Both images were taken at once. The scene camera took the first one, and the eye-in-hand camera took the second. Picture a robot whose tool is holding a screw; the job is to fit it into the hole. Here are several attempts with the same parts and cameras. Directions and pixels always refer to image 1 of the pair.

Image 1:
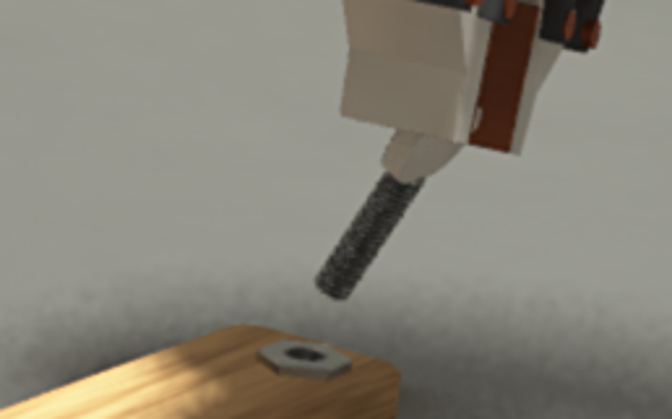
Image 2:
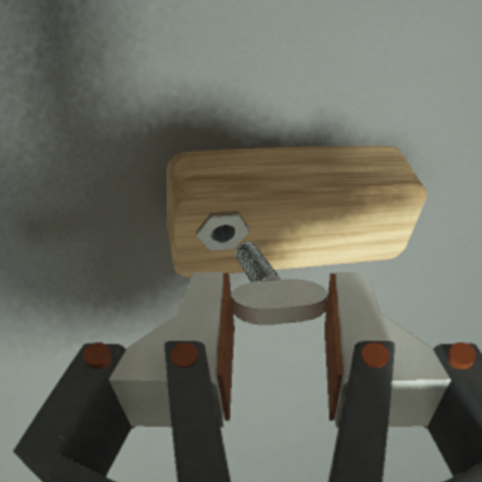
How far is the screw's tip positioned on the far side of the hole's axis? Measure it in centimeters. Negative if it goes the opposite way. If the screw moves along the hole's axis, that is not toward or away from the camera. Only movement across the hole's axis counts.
-0.5
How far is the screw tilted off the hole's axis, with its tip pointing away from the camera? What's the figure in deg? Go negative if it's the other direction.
13
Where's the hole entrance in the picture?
(304, 353)
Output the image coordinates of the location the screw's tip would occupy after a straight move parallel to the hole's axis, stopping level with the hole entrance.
(322, 366)
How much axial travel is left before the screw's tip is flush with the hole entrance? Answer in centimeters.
1.2 cm

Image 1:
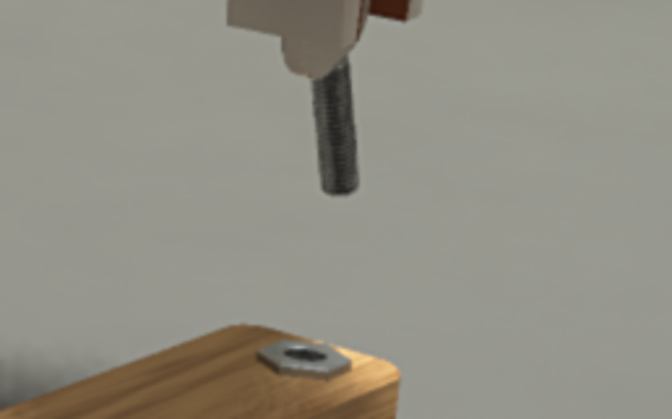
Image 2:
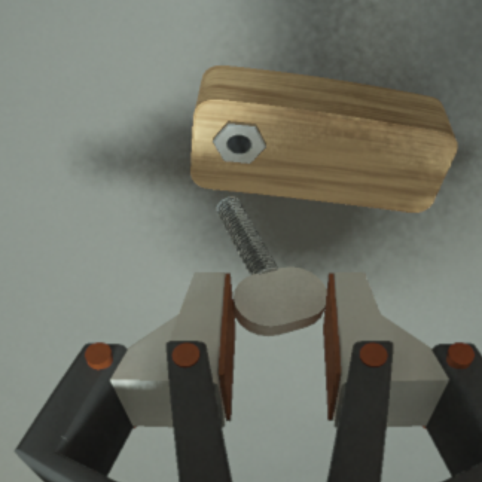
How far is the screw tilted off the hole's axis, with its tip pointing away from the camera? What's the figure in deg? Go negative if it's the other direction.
22
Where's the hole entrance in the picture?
(304, 353)
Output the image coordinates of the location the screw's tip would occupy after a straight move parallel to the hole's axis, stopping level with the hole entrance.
(322, 355)
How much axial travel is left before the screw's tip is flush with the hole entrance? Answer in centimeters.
2.7 cm
